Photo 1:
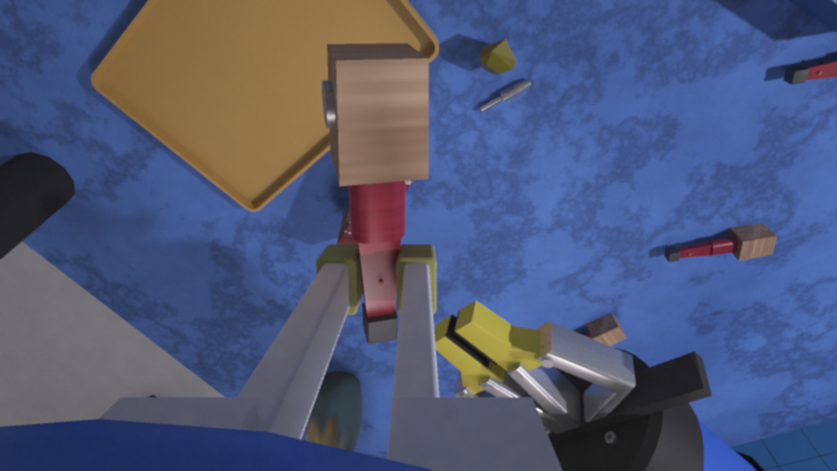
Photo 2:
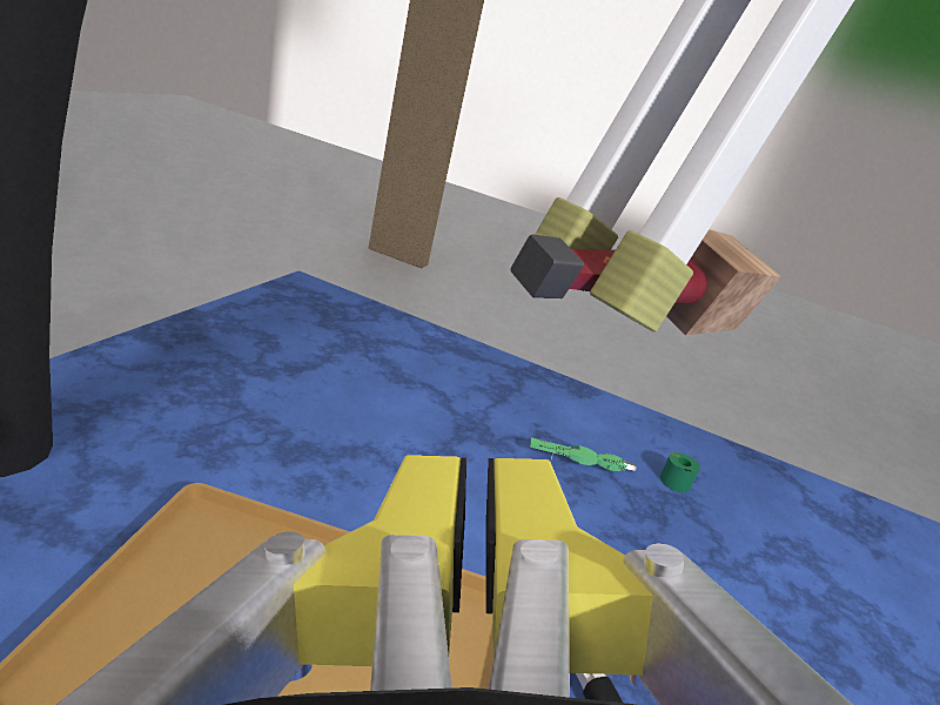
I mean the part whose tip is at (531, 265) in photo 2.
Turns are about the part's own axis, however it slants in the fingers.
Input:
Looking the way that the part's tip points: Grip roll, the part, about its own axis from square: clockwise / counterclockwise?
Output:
counterclockwise

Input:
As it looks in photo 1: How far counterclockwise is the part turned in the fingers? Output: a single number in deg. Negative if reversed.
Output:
15
